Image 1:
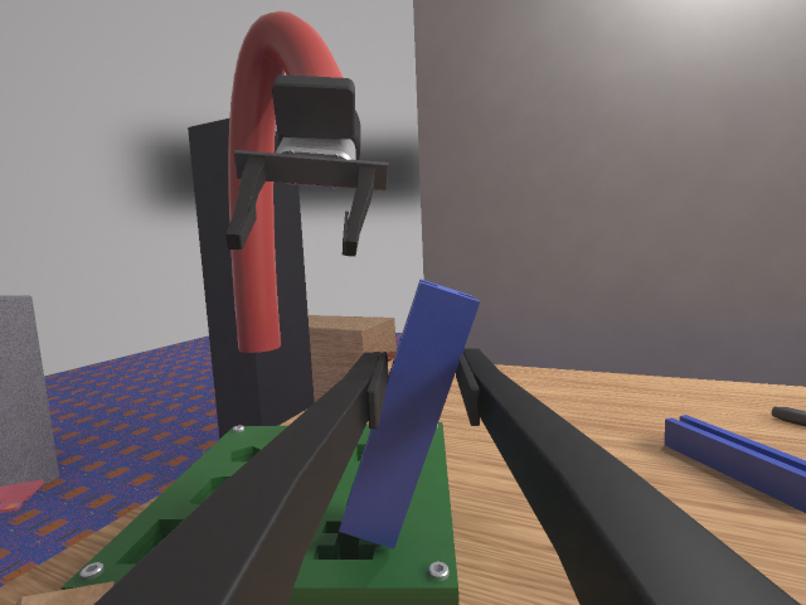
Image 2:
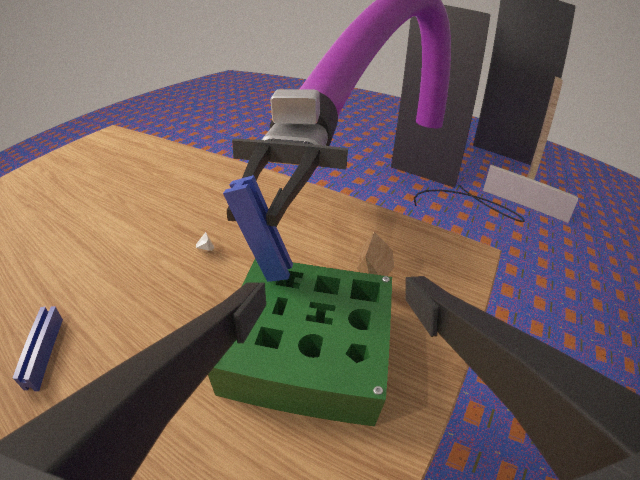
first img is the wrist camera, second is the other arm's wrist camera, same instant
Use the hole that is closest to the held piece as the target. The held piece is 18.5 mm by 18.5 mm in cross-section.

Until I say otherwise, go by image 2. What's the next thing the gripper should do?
Tilt the held piece's tail end 20.0° to the right and 4.3° nearer to the camera, pivoting on its bottom. Shift the held piece 0.0075 m to the right and 0.0014 m nearer to the camera. Then push it straight in.

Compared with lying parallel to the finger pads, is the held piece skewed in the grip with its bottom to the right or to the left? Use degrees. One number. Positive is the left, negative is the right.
-20.4
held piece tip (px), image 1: (369, 522)
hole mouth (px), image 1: (348, 538)
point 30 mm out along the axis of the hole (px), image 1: (342, 455)
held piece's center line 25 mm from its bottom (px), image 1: (392, 455)
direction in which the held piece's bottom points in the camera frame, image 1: [-0.31, 0.94, 0.12]
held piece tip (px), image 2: (280, 272)
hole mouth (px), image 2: (289, 278)
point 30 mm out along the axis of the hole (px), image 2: (289, 250)
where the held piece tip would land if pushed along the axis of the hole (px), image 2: (280, 277)
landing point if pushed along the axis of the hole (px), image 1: (370, 537)
